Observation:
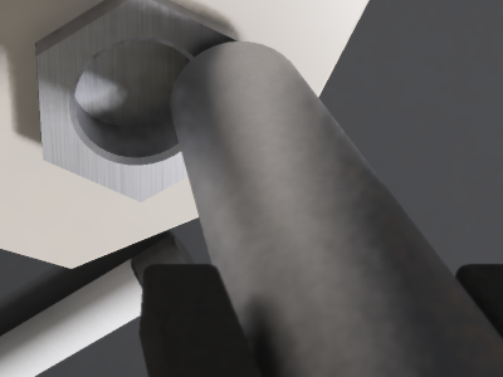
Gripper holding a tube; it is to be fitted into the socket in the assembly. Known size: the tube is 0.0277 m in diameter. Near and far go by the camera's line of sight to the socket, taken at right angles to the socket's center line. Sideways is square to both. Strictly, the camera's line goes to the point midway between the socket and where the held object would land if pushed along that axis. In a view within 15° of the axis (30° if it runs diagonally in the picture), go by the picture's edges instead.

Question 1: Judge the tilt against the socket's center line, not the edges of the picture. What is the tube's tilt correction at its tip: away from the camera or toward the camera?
The tip needs 5° toward the camera.

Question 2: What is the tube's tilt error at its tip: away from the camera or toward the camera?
The tip is off by 5° away from the camera.

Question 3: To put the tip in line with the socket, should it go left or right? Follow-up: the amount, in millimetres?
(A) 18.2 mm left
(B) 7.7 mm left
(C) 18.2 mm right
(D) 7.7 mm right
A

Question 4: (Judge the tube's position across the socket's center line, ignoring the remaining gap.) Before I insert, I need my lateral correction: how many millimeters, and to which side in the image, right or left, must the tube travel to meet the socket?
18.2 mm, left

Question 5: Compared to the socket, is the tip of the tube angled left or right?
Right.

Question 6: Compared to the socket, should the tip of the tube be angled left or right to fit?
Left.

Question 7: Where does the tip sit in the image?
(237, 103)

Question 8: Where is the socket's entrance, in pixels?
(139, 103)

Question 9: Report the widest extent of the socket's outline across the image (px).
131 px

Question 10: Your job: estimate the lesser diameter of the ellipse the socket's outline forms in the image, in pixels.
116 px

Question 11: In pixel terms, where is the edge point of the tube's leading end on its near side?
(210, 47)

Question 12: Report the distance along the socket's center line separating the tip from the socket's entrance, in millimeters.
3.3 mm

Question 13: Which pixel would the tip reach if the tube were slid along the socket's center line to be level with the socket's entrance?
(232, 96)

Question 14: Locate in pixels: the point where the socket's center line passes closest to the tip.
(142, 110)

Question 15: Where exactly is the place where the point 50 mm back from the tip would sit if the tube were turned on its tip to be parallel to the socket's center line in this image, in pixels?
(339, 259)

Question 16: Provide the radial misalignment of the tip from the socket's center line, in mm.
19.9 mm
